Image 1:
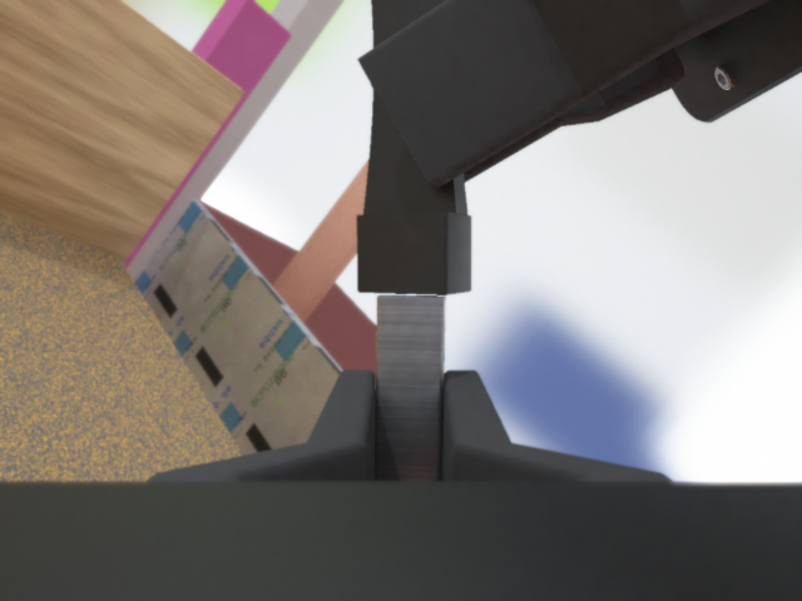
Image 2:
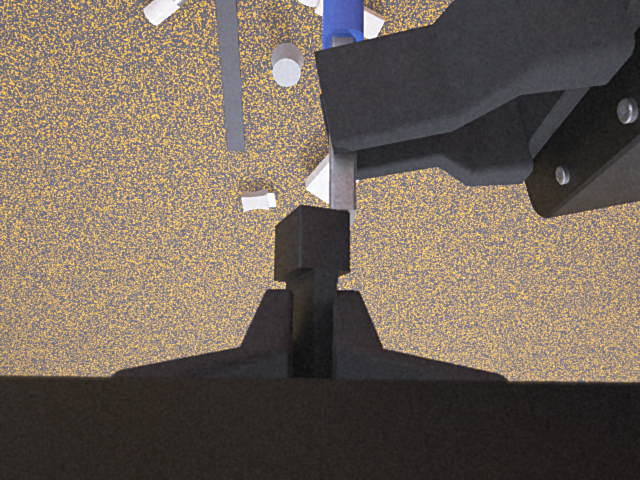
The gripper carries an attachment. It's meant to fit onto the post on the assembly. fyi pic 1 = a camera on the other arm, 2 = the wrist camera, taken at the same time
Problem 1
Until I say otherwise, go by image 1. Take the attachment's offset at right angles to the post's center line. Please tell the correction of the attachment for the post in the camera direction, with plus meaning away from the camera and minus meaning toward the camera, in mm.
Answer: -7 mm

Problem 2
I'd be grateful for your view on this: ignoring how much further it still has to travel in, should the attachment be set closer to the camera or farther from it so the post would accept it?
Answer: closer

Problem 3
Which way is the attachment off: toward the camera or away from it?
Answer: Away from the camera, 7 mm.
